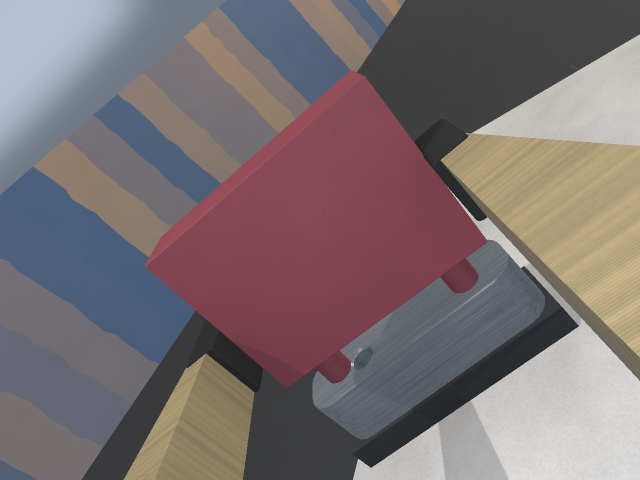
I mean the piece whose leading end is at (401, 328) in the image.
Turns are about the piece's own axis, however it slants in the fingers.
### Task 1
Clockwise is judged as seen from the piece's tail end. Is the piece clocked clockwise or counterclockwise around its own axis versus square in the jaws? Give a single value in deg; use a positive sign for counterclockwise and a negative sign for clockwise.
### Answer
3

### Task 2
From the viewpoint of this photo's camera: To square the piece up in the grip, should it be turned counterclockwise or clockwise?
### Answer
clockwise
